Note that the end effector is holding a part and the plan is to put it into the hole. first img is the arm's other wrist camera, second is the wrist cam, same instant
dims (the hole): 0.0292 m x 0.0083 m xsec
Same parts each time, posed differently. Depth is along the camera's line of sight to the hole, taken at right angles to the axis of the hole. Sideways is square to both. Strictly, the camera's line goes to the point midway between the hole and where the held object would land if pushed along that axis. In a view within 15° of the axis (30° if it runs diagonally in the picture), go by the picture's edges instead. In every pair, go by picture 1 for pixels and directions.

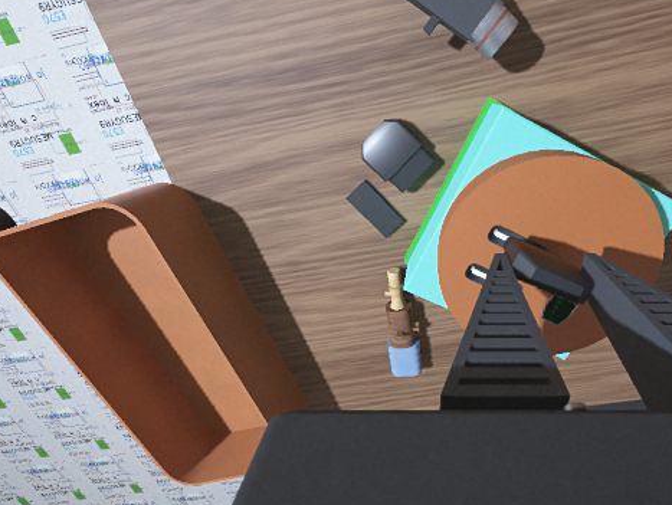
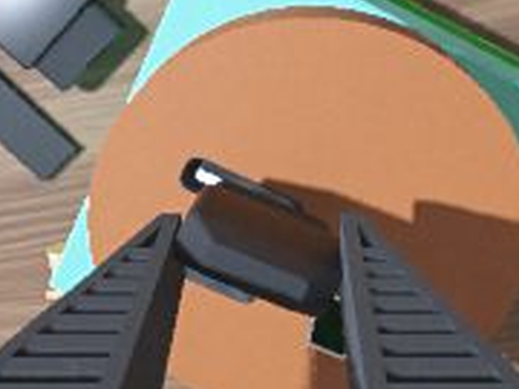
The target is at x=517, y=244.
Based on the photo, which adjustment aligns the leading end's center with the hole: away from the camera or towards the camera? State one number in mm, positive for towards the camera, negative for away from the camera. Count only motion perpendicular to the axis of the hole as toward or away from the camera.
+6.0

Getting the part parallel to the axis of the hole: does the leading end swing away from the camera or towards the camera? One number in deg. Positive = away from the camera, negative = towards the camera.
-7

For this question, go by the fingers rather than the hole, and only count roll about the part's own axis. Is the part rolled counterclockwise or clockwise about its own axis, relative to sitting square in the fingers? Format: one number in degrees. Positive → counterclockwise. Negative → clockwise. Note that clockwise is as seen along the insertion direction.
-23

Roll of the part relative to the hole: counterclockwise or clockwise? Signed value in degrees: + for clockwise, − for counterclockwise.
-4

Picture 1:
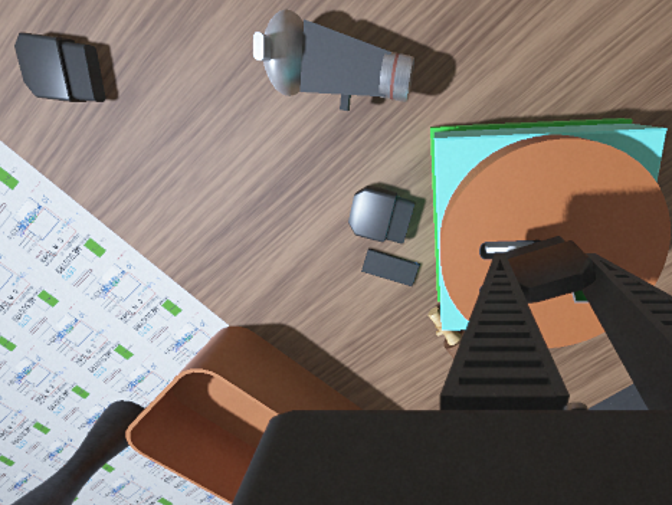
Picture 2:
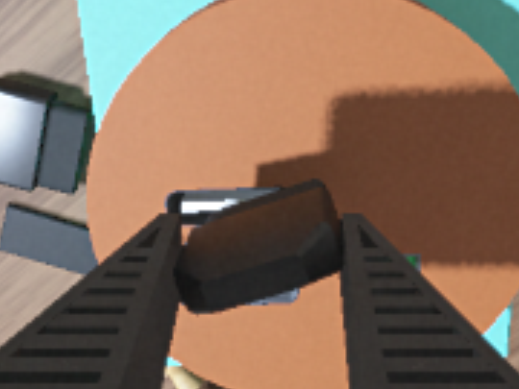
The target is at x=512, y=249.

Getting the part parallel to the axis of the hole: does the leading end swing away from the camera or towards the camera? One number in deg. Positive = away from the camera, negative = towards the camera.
-3

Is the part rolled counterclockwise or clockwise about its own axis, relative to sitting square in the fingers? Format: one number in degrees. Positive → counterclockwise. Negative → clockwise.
+19

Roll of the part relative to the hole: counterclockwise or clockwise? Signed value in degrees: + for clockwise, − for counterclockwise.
-17

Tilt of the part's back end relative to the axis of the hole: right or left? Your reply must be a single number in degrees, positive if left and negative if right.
0

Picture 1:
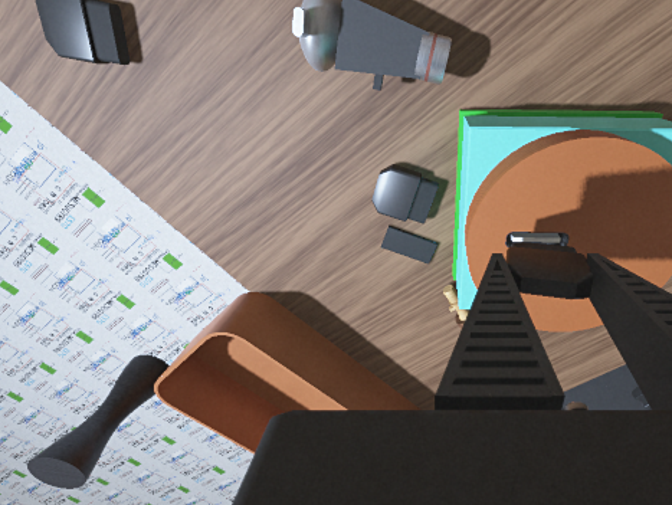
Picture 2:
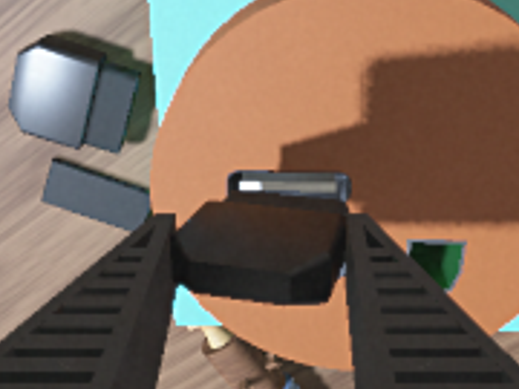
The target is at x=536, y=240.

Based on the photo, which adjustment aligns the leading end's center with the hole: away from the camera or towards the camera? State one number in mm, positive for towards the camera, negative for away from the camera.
+0.3

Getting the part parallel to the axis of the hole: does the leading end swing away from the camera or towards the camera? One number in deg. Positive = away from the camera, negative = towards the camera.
-13

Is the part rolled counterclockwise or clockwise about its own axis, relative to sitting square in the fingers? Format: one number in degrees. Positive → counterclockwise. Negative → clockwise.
-1

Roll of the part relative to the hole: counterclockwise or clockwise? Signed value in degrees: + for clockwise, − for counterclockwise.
-1

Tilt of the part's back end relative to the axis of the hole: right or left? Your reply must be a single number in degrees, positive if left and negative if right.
+7
